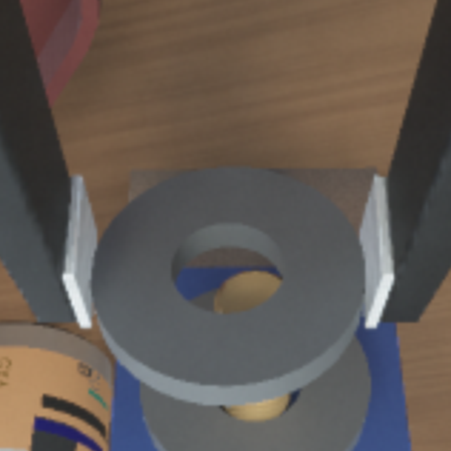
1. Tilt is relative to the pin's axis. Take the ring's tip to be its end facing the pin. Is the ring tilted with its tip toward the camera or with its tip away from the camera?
It's tilted 2° with its tip toward the camera.
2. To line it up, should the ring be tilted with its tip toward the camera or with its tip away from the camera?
Tilt it 2° with its tip away from the camera.
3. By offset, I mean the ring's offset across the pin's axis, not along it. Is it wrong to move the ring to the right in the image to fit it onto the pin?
No
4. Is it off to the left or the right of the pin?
left
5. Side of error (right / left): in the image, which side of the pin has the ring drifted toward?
Left
